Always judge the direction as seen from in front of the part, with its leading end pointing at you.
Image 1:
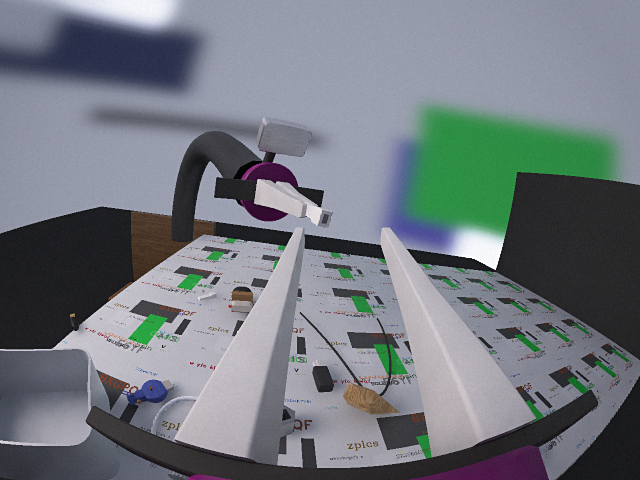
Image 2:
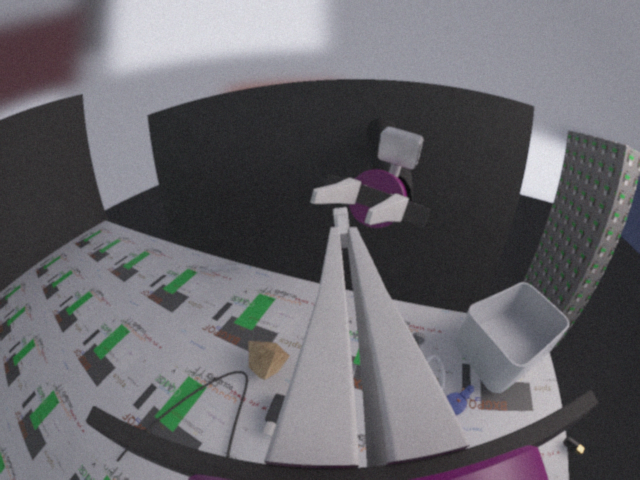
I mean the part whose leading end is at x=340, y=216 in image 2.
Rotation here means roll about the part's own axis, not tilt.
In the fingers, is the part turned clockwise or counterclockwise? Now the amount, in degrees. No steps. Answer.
Clockwise, 7 degrees
